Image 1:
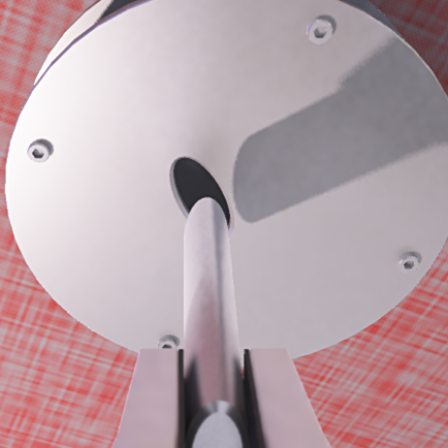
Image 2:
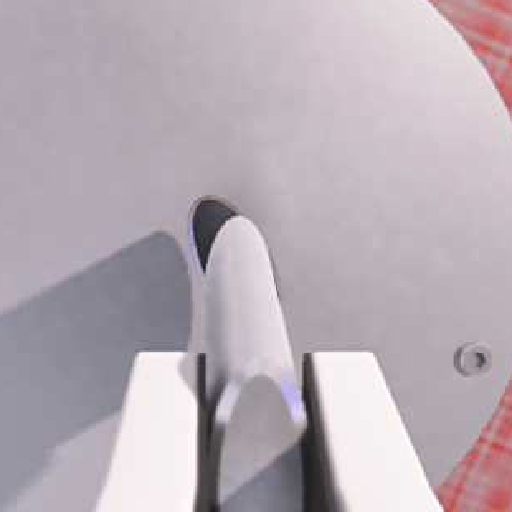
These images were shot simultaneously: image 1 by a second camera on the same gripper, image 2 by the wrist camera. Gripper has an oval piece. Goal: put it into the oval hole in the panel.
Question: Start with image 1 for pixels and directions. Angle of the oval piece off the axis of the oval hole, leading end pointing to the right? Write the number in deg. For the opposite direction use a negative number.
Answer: 0

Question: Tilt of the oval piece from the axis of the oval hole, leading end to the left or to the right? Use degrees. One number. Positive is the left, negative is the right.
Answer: 0

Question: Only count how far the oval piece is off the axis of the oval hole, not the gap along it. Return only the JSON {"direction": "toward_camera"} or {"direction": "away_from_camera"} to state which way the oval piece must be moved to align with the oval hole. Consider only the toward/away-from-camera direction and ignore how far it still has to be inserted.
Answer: {"direction": "toward_camera"}

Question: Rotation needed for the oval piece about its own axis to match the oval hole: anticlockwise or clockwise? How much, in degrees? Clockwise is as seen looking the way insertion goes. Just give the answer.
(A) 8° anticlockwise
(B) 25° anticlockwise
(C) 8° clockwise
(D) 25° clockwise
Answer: B

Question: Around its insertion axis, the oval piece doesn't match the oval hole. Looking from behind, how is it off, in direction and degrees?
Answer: Clockwise by 25°
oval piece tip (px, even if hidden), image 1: (205, 240)
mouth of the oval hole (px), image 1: (202, 200)
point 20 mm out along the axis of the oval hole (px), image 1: (205, 247)
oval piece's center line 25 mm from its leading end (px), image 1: (209, 313)
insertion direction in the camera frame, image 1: [0.00, -0.49, 0.87]
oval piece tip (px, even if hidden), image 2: (238, 297)
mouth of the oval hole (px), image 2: (236, 271)
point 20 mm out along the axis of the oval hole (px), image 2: (241, 311)
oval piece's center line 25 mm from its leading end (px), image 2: (245, 358)
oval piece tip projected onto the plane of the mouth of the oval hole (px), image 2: (234, 267)
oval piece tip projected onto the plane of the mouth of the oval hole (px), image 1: (203, 203)

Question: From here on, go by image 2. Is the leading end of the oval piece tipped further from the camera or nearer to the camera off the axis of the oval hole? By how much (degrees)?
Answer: 0°
